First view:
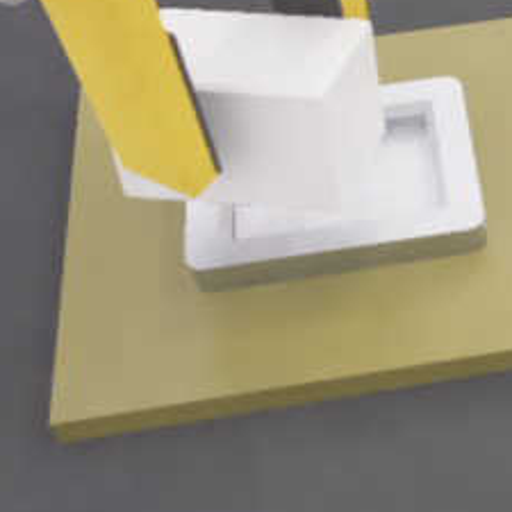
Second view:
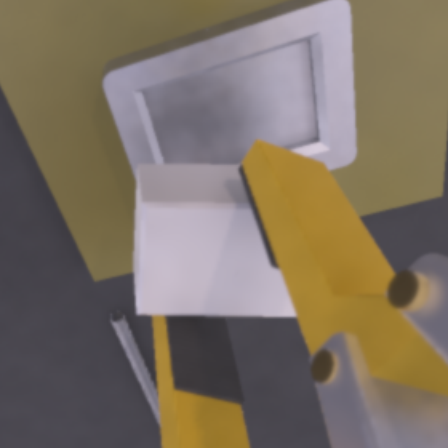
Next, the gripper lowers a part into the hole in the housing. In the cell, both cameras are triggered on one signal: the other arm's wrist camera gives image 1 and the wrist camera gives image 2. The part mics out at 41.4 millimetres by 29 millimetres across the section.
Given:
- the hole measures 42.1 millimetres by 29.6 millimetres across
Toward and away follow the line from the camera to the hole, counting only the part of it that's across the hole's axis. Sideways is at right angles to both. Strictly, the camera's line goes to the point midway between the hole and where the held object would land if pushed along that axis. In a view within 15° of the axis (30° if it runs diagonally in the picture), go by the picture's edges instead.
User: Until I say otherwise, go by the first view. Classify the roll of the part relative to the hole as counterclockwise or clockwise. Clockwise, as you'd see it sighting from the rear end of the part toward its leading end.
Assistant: clockwise
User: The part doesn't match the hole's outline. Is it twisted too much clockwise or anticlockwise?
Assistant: clockwise
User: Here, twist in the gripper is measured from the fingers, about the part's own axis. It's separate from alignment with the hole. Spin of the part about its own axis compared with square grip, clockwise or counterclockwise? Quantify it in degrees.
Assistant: 21° counterclockwise
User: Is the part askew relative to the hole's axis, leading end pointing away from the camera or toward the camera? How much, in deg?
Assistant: 12° toward
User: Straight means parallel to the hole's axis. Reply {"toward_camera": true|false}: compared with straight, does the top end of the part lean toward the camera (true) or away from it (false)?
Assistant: {"toward_camera": false}
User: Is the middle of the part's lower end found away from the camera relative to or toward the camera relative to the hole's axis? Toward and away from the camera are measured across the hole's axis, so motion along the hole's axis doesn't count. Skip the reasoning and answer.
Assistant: toward
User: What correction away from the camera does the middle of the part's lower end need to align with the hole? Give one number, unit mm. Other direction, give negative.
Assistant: 13
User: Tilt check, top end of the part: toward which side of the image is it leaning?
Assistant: Right
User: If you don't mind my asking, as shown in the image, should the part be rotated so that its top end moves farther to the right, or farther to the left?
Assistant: Its top end should move 5° farther to the left.
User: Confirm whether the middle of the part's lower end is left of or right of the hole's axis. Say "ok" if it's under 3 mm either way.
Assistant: left
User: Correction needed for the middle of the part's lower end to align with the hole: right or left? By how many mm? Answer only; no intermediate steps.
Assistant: 13 mm right
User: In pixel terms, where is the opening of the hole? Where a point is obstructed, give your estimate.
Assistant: [330, 167]
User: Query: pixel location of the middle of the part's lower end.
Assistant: [260, 165]
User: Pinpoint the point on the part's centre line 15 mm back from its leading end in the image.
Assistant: [246, 97]
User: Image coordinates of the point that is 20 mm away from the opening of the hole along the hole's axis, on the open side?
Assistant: [312, 95]
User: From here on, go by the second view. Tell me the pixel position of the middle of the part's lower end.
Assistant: [214, 216]
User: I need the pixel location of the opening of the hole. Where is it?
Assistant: [235, 121]
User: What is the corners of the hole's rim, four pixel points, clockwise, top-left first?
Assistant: [142, 96], [313, 42], [322, 145], [170, 187]
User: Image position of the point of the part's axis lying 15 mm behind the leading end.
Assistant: [224, 243]
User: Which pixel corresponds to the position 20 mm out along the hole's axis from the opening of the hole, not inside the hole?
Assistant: [250, 163]
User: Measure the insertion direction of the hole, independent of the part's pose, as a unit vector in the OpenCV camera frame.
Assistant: [0.00, -0.67, 0.75]
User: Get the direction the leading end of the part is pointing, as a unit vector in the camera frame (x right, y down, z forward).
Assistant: [0.02, -0.49, 0.87]
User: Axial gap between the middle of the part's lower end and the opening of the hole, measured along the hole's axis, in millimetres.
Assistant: 17 mm
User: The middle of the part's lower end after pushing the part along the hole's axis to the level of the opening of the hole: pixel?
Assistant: [205, 178]
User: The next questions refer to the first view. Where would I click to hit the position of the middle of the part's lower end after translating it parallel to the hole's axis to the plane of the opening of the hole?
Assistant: [279, 226]
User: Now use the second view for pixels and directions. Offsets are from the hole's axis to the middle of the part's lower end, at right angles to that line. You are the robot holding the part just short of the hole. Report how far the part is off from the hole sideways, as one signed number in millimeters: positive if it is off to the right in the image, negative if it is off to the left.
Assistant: -12 mm
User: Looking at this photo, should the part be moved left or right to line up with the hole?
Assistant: It should be moved right.
